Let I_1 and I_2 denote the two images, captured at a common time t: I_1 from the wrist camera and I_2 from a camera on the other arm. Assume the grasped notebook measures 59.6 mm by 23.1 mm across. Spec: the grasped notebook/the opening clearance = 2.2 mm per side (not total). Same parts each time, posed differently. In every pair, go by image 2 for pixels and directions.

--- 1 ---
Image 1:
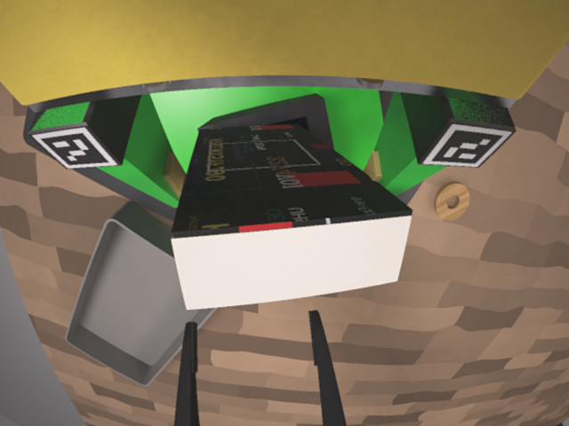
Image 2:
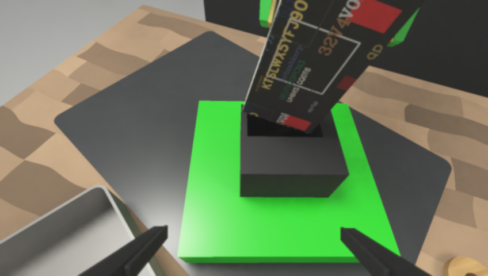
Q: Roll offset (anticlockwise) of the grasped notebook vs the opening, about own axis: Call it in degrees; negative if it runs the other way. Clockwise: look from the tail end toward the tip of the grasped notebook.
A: -13
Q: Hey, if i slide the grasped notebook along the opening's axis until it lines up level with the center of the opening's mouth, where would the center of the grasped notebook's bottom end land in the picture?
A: (276, 118)
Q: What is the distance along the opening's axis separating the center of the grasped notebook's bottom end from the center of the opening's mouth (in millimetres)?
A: 7 mm

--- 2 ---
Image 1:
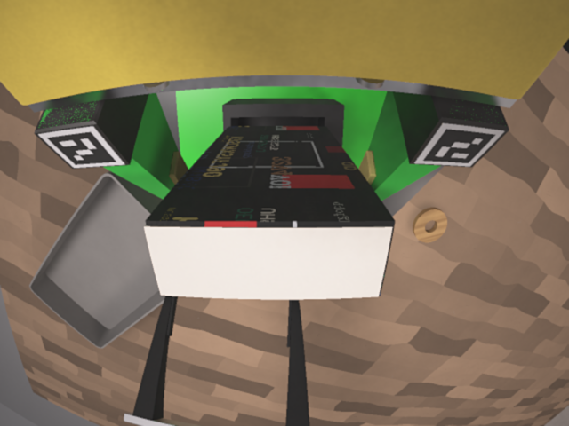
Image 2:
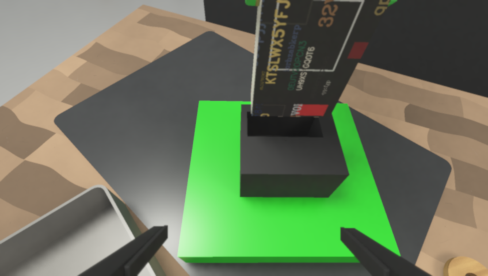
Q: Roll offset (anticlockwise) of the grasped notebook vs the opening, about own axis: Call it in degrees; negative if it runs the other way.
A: 0
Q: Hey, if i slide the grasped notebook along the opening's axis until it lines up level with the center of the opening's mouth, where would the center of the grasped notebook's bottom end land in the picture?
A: (283, 124)
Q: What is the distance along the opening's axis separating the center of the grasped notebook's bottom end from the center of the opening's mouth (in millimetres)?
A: 23 mm

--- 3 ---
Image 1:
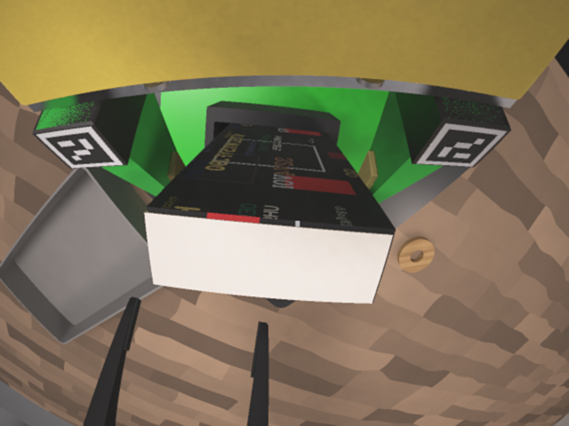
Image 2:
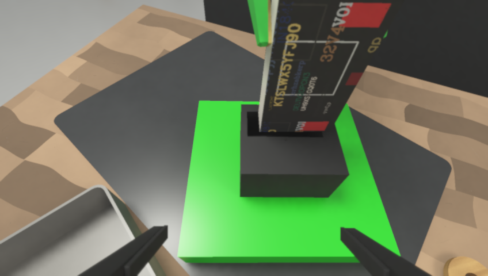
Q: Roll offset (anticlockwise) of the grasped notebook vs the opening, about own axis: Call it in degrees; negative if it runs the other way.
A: 1
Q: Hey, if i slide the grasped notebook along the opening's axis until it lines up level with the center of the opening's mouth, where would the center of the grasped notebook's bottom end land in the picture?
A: (293, 122)
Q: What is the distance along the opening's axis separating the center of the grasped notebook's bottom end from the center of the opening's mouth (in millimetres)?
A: 0 mm

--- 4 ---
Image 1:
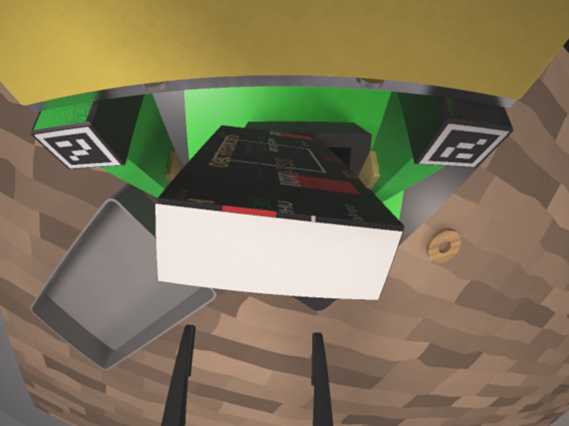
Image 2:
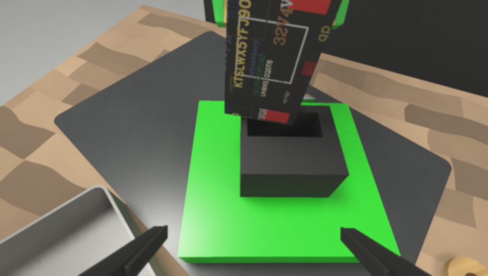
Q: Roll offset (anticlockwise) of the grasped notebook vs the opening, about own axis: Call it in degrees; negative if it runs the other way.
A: -9
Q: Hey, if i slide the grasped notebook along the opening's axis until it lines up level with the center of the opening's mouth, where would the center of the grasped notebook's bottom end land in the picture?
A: (259, 112)
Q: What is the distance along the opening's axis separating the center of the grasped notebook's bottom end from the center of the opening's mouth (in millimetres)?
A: 2 mm
